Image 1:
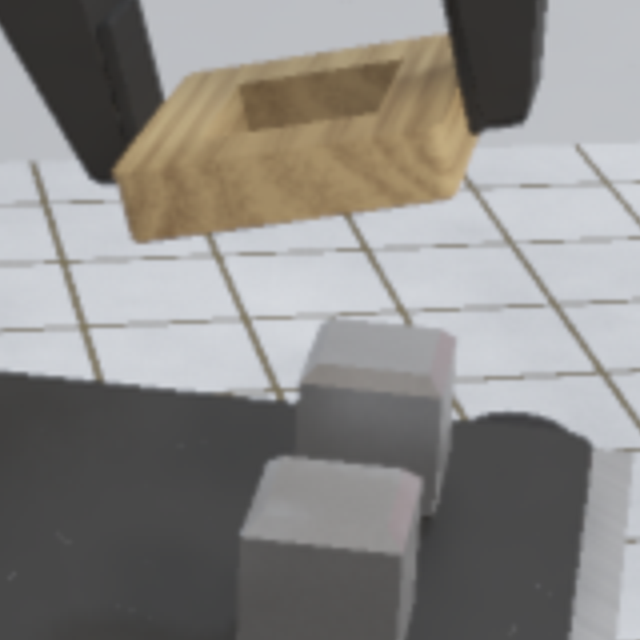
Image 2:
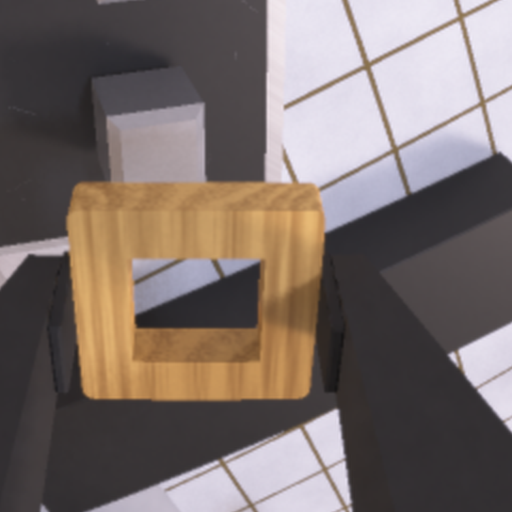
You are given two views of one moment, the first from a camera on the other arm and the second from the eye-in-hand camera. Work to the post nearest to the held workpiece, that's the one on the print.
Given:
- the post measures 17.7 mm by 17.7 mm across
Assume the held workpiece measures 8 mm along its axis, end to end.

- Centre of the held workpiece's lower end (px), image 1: (320, 167)
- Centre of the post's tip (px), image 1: (334, 491)
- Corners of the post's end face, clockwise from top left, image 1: (283, 456), (403, 469), (387, 527), (262, 513)
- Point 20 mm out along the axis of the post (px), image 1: (342, 326)
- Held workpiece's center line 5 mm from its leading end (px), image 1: (310, 121)
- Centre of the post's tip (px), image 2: (160, 158)
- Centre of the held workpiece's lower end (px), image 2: (196, 280)
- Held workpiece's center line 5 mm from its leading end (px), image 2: (196, 301)
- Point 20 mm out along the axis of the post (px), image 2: (188, 218)
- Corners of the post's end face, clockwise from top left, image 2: (120, 130), (196, 119), (197, 184), (125, 196)
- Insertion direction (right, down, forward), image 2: [-0.26, -0.44, 0.86]
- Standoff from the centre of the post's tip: 3.73 cm
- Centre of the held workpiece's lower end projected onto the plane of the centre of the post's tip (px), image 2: (141, 155)
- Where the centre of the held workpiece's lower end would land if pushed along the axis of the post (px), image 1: (306, 483)
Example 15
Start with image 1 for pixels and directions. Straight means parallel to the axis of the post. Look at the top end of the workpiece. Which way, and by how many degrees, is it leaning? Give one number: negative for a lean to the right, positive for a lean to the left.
+14.7°
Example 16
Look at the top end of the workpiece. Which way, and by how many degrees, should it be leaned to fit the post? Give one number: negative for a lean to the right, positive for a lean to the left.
-14.7°
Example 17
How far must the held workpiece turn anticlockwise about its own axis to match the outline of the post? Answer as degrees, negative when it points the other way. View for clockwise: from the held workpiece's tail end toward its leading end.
1.5
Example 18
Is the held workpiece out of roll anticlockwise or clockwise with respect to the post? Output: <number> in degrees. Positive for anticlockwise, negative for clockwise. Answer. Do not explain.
-1.5
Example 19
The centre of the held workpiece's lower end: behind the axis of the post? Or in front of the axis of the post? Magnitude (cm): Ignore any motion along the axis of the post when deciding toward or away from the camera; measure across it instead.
Behind, 0.15 cm
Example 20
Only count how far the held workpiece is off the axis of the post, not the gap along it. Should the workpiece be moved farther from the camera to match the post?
No
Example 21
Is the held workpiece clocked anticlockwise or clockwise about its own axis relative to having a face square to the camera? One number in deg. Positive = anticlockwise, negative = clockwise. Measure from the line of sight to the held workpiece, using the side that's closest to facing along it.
-14.4
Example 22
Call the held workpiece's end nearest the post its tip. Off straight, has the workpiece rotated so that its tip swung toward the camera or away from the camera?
Toward the camera
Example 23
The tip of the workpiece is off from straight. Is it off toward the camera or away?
toward
